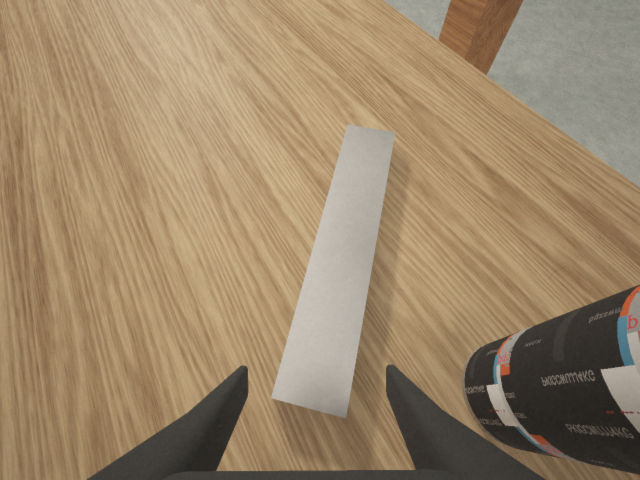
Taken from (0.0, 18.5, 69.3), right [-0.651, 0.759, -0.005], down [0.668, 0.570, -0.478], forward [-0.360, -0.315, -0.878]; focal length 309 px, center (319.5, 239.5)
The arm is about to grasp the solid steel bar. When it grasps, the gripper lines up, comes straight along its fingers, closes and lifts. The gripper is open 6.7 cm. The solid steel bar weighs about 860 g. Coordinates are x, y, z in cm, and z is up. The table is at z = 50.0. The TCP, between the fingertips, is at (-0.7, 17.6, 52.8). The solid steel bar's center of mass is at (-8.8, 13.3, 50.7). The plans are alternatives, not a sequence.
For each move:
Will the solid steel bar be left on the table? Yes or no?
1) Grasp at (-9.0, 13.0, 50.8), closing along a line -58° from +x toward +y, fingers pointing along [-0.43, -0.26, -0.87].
No
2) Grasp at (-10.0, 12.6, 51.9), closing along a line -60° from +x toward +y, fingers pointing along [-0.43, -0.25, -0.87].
Yes
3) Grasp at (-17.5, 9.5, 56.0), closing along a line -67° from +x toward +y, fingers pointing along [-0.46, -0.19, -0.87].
Yes
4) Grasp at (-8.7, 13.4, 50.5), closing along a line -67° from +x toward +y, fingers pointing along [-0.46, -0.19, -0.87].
No
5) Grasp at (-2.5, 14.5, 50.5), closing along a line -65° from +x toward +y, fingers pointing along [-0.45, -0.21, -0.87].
Yes
